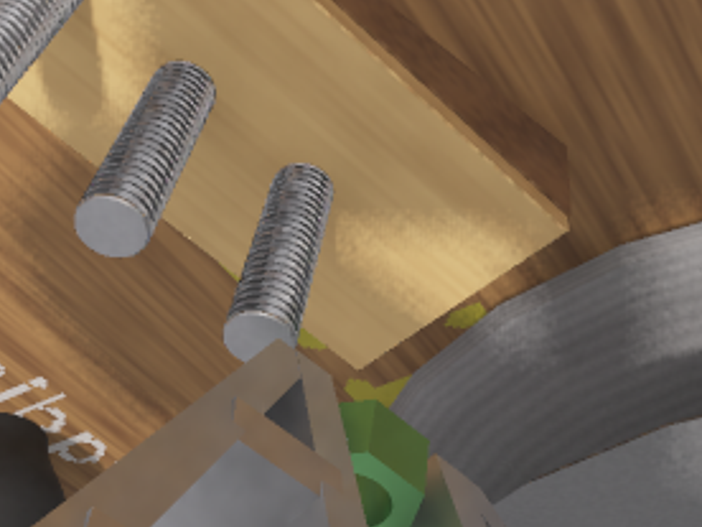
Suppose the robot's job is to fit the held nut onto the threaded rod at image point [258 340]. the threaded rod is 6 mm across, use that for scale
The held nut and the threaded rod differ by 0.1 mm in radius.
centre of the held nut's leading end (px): [358, 444]
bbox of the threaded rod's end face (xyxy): [221, 312, 295, 368]
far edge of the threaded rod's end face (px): [253, 366]
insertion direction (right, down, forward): [0.11, -0.53, 0.84]
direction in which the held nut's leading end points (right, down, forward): [0.11, -0.53, 0.84]
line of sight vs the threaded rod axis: 46.0°
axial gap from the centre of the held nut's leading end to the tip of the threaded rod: 4.7 mm
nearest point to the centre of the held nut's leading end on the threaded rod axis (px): [245, 386]
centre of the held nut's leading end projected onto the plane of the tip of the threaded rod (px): [365, 397]
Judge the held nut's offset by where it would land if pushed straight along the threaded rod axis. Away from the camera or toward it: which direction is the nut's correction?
Toward the camera.
